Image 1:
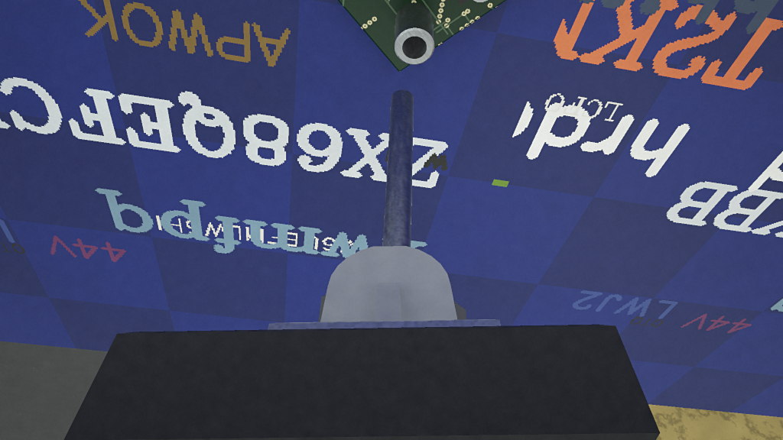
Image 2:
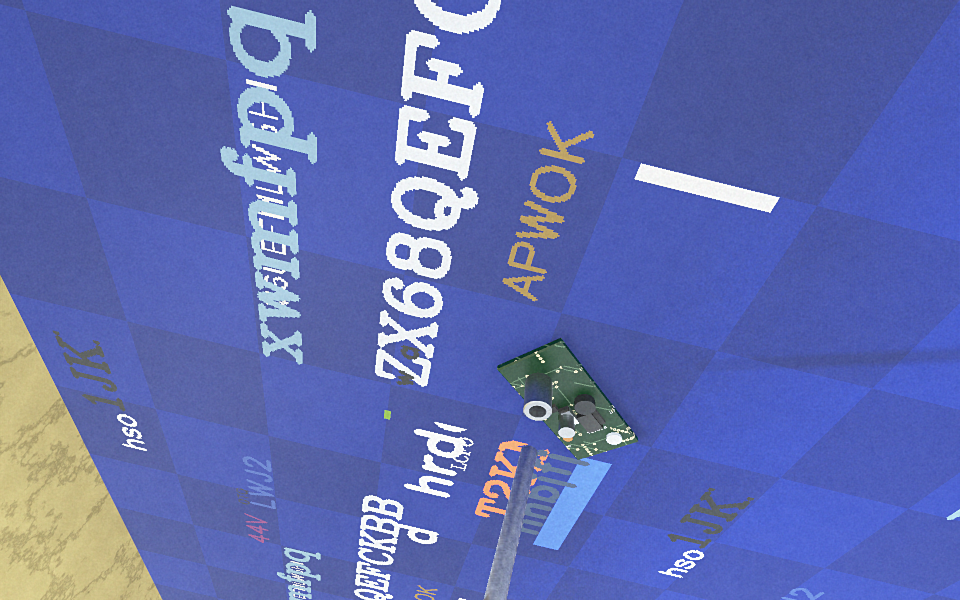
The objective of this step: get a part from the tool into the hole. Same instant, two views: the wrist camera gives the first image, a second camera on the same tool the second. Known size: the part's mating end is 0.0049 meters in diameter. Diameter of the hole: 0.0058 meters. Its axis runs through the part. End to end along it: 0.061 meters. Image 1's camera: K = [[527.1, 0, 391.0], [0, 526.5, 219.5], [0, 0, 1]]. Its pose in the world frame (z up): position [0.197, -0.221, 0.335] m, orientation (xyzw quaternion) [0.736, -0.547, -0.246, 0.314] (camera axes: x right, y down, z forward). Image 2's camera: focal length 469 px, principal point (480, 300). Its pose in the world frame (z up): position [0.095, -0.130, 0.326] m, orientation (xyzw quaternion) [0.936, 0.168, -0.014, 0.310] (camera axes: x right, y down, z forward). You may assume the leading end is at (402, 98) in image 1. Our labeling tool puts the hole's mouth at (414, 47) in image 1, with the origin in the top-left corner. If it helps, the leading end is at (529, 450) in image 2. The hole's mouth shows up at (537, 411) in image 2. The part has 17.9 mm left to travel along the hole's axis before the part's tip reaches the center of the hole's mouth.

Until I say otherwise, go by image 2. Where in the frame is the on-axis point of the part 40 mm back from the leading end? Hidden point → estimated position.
(497, 590)

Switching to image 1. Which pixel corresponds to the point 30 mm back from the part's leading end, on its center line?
(398, 210)

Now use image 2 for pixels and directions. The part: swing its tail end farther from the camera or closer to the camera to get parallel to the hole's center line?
Farther

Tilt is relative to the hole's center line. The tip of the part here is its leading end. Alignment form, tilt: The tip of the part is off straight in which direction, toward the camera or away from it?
The tip is off straight by 1.7° away from the camera.

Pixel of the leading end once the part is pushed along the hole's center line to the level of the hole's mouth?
(531, 405)

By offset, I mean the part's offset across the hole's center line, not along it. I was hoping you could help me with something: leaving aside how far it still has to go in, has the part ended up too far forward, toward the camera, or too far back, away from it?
forward

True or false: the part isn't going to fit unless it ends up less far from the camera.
False

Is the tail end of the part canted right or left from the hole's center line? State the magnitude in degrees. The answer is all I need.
Left, 8.0°

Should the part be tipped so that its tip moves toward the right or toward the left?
Its tip should move toward the left.

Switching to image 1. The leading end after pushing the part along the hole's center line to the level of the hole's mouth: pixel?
(402, 55)

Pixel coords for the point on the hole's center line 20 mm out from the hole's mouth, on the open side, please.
(415, 95)

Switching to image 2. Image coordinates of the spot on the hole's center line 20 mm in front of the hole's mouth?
(535, 463)
